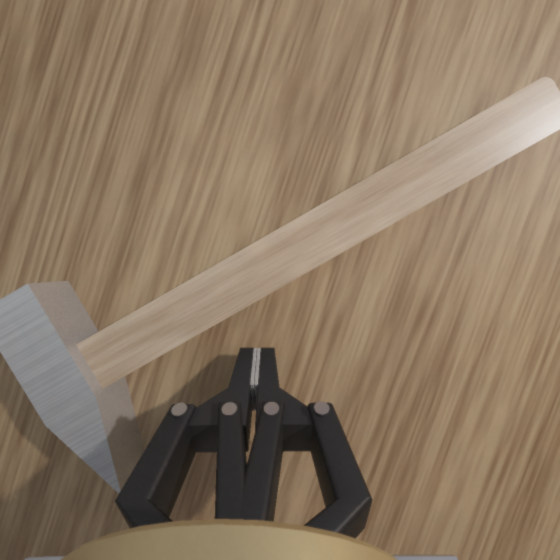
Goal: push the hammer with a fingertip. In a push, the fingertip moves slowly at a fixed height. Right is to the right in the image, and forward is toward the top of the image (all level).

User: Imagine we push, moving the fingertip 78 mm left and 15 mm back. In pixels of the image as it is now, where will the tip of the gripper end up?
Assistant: [62, 397]

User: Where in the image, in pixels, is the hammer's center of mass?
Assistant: [104, 351]

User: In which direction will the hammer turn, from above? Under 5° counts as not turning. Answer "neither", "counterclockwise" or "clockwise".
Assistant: clockwise
